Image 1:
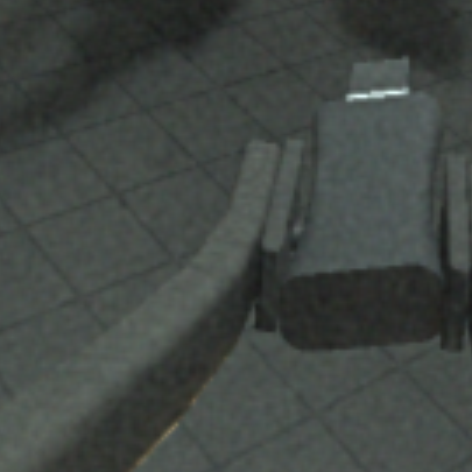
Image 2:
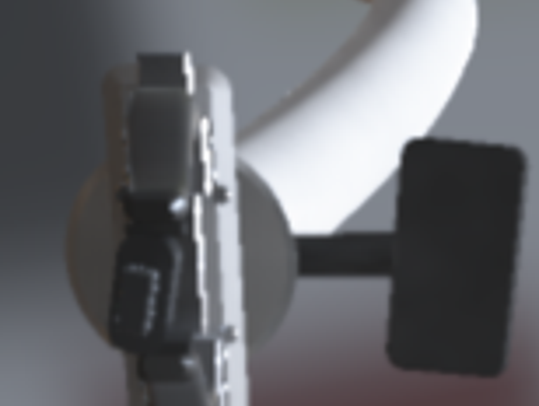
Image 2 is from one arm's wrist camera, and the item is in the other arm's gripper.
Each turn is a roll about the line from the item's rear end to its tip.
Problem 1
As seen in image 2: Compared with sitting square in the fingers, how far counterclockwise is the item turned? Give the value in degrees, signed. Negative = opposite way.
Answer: -12

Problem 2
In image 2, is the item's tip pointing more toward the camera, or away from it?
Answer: Toward

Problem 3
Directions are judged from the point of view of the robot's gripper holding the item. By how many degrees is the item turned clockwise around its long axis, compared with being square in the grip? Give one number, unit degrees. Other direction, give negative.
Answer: -12

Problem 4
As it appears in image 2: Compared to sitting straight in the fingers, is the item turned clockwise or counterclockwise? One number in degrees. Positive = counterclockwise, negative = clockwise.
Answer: -12

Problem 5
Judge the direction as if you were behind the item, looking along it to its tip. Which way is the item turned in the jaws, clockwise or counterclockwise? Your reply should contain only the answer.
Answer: Counterclockwise
